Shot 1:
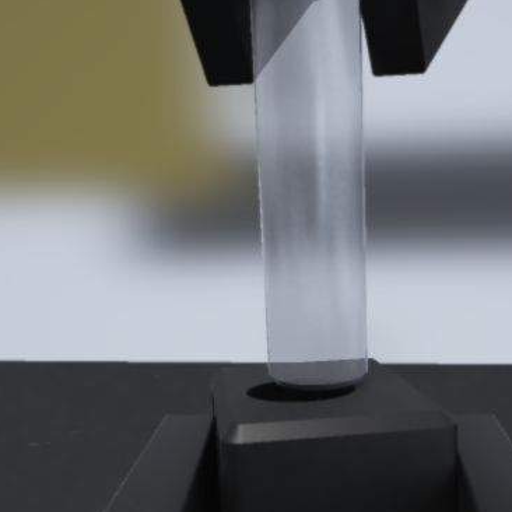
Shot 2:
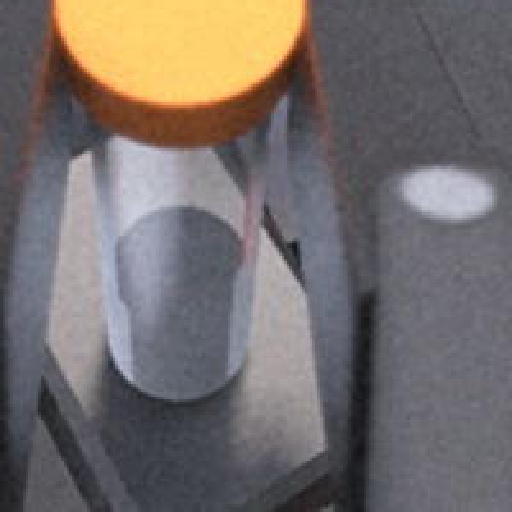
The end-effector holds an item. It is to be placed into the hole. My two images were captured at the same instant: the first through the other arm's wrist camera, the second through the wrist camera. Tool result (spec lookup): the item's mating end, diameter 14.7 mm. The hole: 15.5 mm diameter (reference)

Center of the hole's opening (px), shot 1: (301, 389)
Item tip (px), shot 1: (318, 376)
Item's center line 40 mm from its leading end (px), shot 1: (308, 93)
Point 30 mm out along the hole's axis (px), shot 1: (292, 172)
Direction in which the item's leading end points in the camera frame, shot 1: [0.03, 0.97, 0.25]
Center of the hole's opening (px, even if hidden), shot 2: (181, 275)
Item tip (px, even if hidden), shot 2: (179, 331)
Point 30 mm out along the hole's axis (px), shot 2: (193, 164)
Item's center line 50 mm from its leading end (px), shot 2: (179, 82)
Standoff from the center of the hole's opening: 0.1 cm
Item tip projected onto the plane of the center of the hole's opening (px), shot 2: (179, 333)
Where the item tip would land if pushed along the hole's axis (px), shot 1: (318, 381)

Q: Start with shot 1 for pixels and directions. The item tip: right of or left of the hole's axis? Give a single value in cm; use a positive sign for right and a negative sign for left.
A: 0.3

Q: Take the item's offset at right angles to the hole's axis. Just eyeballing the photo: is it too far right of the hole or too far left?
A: It's too far right.

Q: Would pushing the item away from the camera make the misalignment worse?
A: Yes

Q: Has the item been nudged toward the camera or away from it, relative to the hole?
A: Away from it

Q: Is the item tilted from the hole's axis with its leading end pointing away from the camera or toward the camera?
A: Away

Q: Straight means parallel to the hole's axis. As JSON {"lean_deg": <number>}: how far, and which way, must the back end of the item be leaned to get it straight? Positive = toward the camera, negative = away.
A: {"lean_deg": -5}
